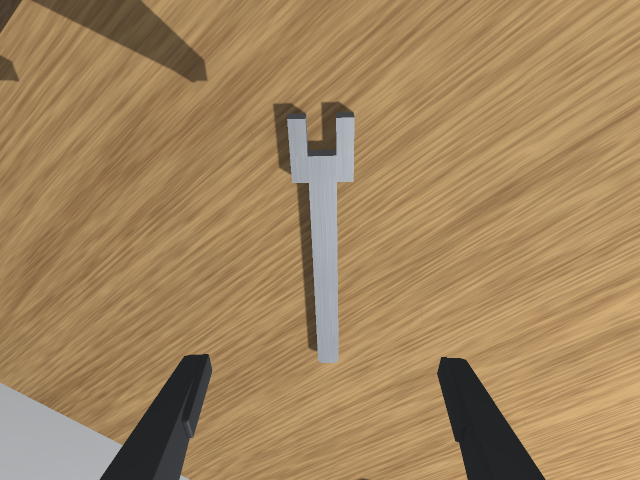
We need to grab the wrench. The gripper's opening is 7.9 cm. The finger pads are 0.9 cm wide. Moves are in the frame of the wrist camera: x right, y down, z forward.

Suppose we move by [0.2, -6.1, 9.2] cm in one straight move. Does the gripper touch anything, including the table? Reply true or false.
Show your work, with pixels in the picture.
Path of the gripper's tip: [324, 363] to [325, 207]
Height above the table: 11.9 cm to 0.9 cm
Nothing is in the way.
Answer: false

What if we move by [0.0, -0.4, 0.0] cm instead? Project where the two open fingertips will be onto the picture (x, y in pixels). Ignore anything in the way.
[211, 350] and [438, 353]

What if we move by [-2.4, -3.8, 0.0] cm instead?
[142, 251] and [370, 253]

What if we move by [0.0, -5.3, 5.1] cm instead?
[239, 218] and [407, 219]
